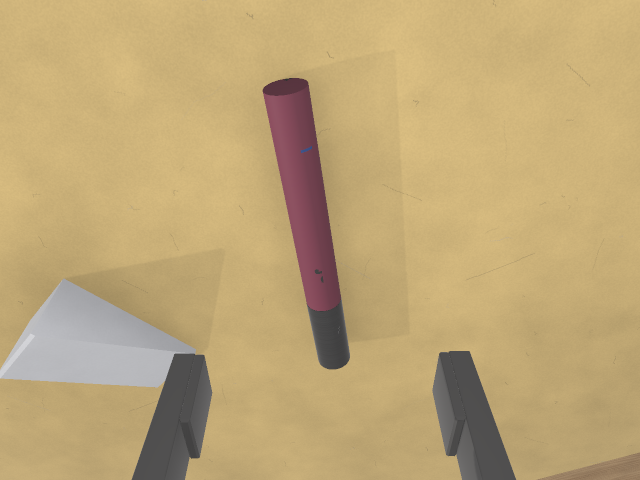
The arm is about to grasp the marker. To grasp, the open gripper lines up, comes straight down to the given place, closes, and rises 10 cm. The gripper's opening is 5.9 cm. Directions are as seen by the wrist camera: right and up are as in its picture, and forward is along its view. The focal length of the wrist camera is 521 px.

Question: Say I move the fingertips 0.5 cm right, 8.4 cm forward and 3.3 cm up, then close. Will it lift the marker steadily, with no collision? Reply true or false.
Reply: true

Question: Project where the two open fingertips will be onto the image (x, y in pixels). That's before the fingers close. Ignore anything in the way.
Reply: (263, 243) and (403, 242)

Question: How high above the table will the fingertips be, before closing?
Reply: 0.8 cm
